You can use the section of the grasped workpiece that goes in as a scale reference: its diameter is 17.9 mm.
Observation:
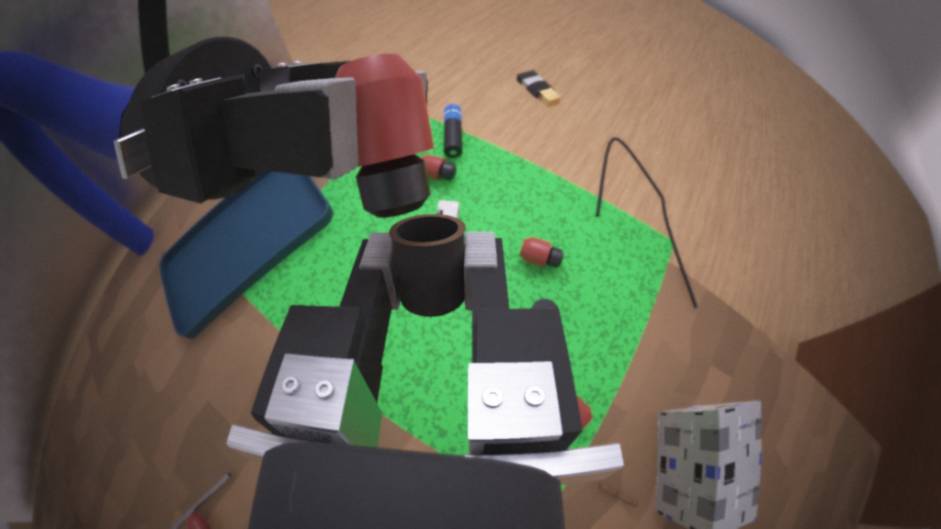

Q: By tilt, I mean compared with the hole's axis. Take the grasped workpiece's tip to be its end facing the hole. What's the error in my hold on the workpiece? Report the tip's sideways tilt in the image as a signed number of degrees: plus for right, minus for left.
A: 7°
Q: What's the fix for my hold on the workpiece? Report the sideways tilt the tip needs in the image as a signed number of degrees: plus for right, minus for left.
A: -7°
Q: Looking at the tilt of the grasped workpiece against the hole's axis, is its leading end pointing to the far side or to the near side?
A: Near side
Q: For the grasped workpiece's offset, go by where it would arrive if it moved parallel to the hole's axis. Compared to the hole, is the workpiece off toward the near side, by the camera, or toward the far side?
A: Toward the near side, 7.8 mm.
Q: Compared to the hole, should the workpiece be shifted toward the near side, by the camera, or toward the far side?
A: Toward the far side, 7.8 mm.
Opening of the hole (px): (427, 228)
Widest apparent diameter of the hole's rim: 62 px
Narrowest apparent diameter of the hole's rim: 25 px
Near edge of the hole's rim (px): (429, 242)
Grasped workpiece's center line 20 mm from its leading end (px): (382, 134)
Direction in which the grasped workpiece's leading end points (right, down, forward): [0.16, 0.90, 0.40]
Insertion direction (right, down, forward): [0.01, 0.86, 0.51]
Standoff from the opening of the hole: 9.4 mm
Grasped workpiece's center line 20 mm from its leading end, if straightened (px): (392, 133)
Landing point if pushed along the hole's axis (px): (402, 242)
